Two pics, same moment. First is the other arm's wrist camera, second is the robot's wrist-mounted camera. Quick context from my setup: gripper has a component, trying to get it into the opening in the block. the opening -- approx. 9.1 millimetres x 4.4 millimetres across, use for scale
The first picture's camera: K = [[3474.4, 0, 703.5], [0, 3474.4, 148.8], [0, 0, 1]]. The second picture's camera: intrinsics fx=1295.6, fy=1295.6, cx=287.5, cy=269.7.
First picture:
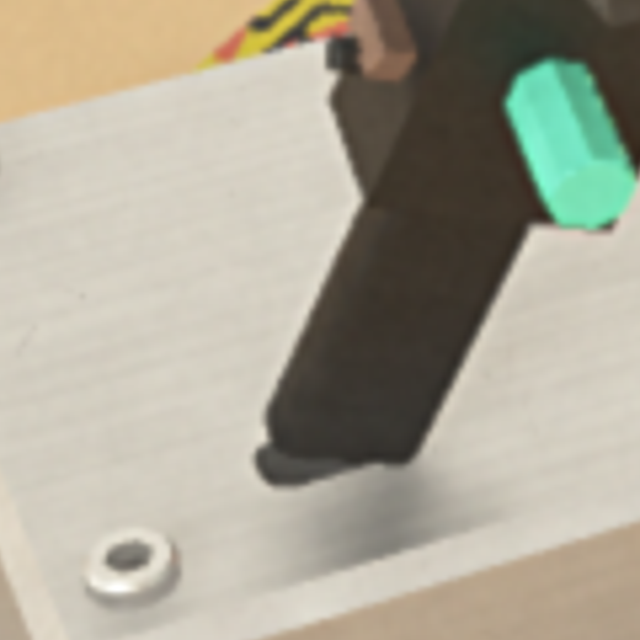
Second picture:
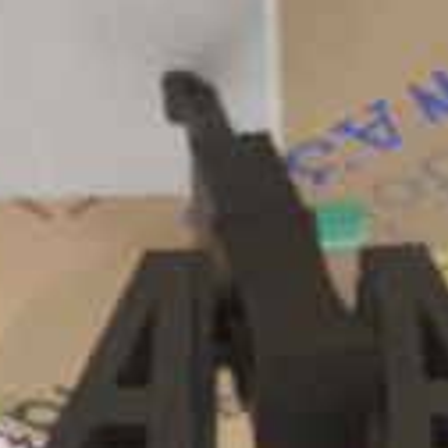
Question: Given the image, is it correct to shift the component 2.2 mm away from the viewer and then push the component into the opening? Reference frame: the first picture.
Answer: No. Tilt the component's tail end 25° to the left and 7° away from the viewer, pivoting on its tip. Turn it 3° anticlockwise, as seen from its tail end. Then make that move, and slide it straight in.
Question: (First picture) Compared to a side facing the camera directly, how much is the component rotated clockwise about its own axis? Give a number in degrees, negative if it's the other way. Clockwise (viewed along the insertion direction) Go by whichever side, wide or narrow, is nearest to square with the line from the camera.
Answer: -31
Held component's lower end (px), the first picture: x=339, y=438
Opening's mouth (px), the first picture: x=341, y=446
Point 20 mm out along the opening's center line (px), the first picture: x=295, y=127
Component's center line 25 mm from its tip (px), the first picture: x=516, y=68
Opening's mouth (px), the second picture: x=182, y=98
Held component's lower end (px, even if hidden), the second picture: x=201, y=116
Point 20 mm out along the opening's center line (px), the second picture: x=177, y=244
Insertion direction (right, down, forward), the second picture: [-0.02, -0.82, 0.58]
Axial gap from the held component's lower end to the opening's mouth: 2.2 mm
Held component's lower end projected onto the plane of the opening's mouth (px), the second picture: x=201, y=101
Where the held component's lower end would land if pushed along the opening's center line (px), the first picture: x=344, y=472
